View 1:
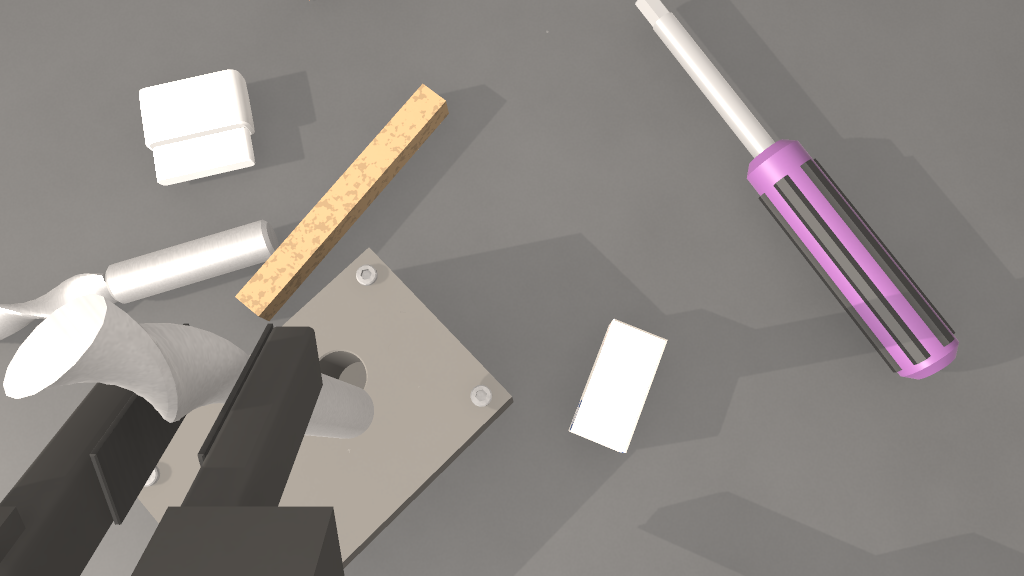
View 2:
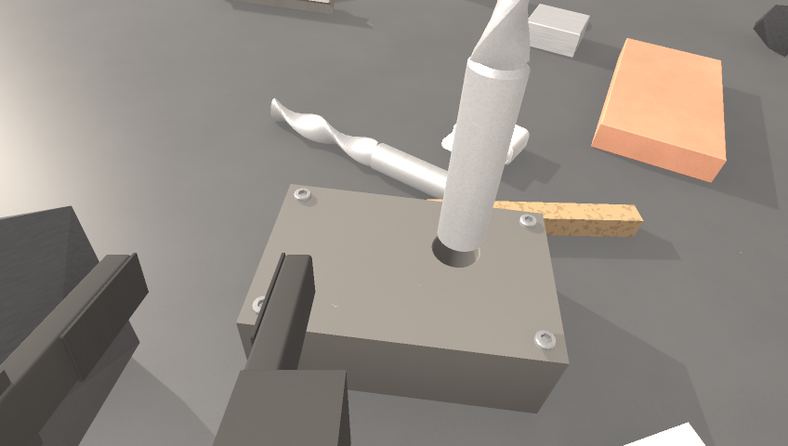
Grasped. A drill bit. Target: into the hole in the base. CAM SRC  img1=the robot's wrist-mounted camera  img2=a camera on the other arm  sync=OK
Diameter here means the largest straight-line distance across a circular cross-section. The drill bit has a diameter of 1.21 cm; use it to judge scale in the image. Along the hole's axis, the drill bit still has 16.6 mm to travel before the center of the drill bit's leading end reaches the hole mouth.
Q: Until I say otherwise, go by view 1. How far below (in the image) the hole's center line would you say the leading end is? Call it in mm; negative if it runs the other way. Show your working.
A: Leading end at x=349, y=412, hole at x=339, y=377
Gap along the axis ≈ 16.6 mm
Pushed straight in, it lands at x=364, y=414
Its miss has a component of 36.8 px toward the bottom of the picture
Scale that way ≈ 3.97 px/mm
Offset = 36.8 / 3.97 = 9.3 mm
Answer: 9.3
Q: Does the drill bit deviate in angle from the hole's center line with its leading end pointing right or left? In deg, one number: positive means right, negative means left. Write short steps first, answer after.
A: Leading end at x=349, y=412
50 mm back along its center line: x=272, y=394
If it were straight, that would be at x=280, y=401
The difference has a component of 8.5 px left
At about 5.98 px/mm, that's 8.5 / 5.98 = 1.4 mm
Its back end leans asin(1.4 / 50) = 2° that way, so its leading end points right
Answer: 2
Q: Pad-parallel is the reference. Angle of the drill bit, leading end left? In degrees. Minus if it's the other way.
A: -2
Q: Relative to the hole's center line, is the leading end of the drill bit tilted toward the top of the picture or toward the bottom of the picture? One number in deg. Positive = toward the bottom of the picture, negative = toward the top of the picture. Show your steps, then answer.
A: Leading end at x=349, y=412
50 mm back along its center line: x=272, y=394
If it were straight, that would be at x=280, y=401
The difference has a component of 6.2 px toward the top of the picture
At about 6.08 px/mm, that's 6.2 / 6.08 = 1.0 mm
Its back end leans asin(1.0 / 50) = 1° that way, so its leading end points toward the bottom of the picture
Answer: 1
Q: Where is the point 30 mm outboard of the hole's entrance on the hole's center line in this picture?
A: x=305, y=366
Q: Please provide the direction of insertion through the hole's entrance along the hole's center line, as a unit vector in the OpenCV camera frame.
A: [0.01, 0.21, 0.98]
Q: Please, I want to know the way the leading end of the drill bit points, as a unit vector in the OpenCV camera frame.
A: [0.04, 0.23, 0.97]
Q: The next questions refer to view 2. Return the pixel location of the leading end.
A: x=460, y=237
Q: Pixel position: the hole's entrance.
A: x=456, y=249
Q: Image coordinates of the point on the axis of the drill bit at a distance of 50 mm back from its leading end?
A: x=502, y=49
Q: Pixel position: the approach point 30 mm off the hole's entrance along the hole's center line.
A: x=474, y=170
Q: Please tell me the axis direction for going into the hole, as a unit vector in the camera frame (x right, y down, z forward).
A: [-0.07, 0.71, 0.70]
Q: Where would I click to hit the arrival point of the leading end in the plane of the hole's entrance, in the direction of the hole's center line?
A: x=450, y=277
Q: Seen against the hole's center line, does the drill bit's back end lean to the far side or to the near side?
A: far side
